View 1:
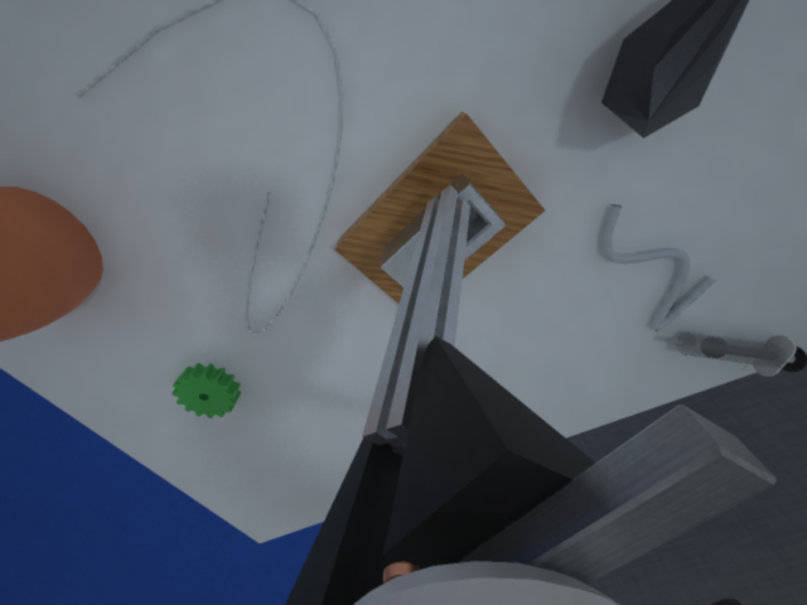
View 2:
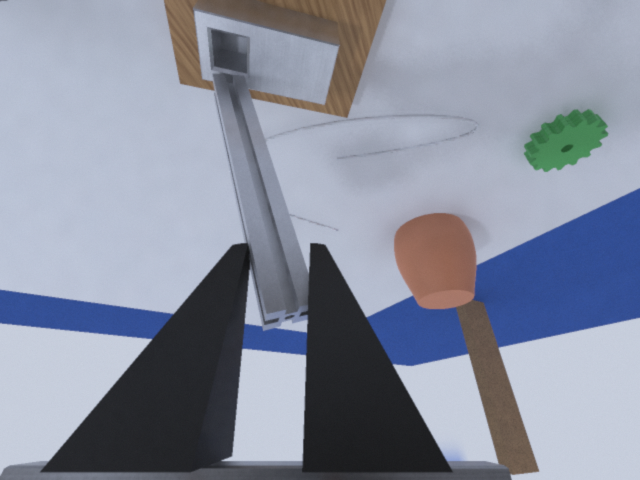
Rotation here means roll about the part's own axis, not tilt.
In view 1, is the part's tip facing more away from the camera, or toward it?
away
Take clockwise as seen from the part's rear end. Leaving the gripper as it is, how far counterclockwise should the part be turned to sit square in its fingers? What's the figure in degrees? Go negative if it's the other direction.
13
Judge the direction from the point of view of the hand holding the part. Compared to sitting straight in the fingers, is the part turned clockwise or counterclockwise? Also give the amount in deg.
13° clockwise
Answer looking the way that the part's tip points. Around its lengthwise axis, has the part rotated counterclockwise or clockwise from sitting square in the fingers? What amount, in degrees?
13° clockwise
